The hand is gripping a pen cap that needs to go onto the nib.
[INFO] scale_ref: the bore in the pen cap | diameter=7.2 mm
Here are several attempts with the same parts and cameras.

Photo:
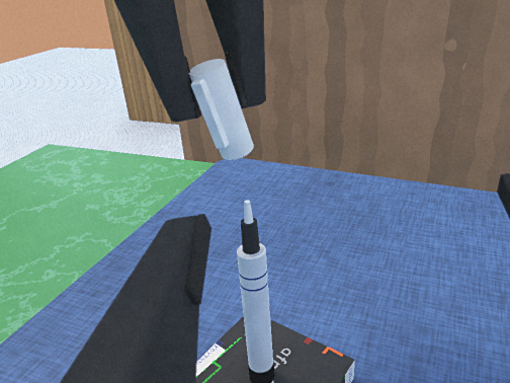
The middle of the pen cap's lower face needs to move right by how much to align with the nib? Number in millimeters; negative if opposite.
1.6
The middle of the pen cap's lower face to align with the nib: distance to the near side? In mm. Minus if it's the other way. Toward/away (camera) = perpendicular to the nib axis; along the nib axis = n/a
-4.1
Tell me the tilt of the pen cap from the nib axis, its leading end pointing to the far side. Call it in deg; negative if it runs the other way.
6

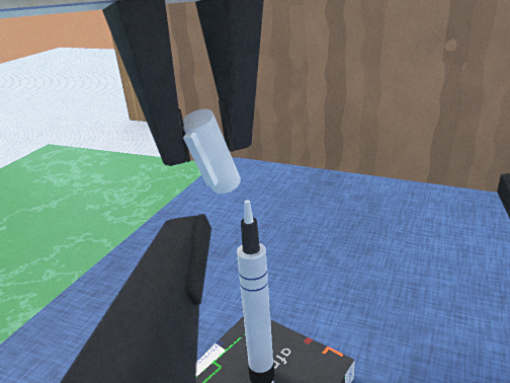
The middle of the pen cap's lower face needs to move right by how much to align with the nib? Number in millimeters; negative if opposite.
6.6
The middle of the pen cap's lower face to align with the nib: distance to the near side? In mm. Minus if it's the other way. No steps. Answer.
7.3
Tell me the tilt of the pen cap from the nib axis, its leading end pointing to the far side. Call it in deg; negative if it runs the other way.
12

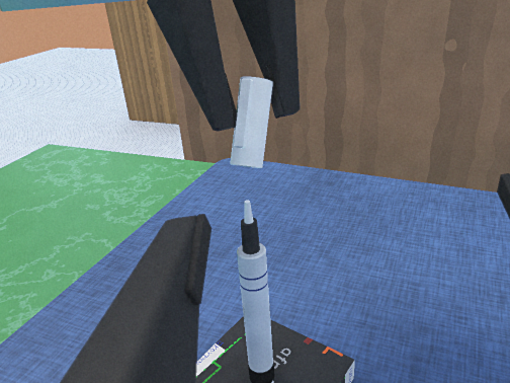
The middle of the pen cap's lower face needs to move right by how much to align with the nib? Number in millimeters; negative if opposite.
-0.7
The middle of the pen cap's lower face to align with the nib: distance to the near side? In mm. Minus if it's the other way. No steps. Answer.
-1.4
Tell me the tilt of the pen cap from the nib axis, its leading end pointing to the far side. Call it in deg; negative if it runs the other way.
-24

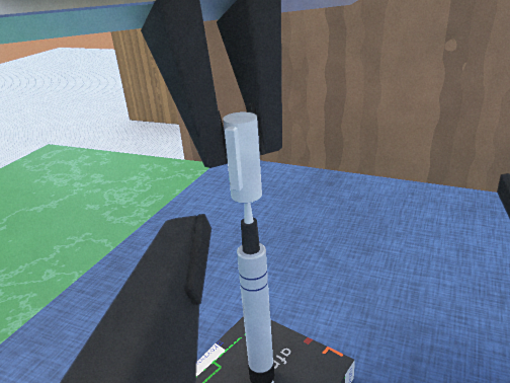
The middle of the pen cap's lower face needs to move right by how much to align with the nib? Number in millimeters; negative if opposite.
0.0
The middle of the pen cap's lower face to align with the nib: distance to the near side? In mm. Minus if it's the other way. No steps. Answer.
0.0
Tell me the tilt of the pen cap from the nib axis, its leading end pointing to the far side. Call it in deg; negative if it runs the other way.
0

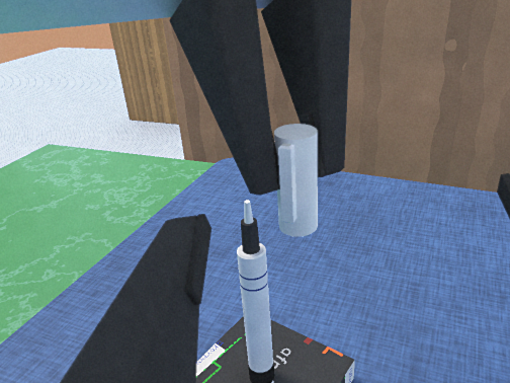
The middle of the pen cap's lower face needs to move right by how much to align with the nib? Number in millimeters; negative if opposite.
-15.4
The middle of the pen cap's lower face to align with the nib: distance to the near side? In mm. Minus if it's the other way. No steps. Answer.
-31.1
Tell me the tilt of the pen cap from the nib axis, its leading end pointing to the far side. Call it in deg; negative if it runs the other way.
0

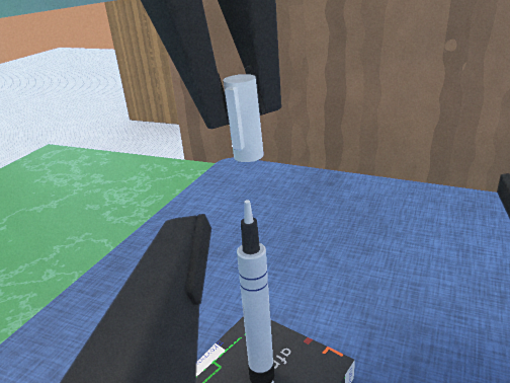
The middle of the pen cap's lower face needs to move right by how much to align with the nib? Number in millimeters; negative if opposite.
-1.9
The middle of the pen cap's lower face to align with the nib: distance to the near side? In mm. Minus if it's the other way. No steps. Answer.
12.5
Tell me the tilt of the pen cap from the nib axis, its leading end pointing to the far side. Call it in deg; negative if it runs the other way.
0

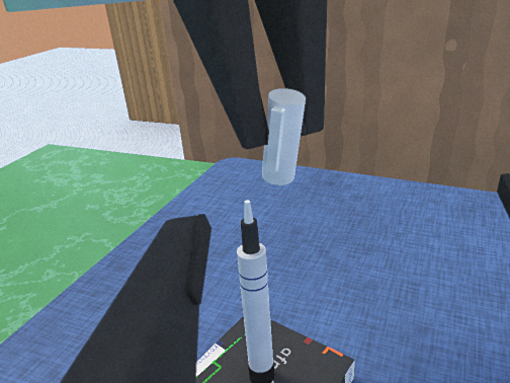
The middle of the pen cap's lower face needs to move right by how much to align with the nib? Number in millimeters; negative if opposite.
-10.9
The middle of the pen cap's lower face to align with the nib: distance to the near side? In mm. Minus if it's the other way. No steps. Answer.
-5.0
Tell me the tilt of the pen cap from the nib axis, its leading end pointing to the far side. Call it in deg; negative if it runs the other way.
9

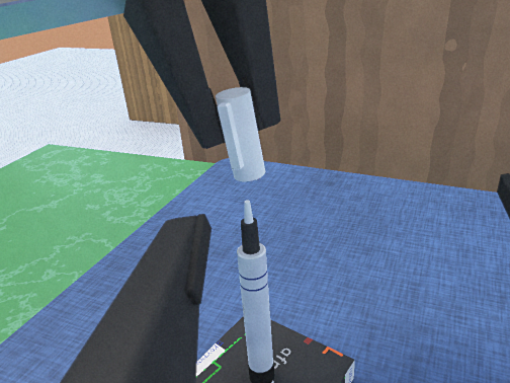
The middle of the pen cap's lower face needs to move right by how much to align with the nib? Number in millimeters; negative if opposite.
-1.7
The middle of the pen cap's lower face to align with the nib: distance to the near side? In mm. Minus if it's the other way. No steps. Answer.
-0.8
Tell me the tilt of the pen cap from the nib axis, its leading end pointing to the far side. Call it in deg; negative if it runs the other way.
0
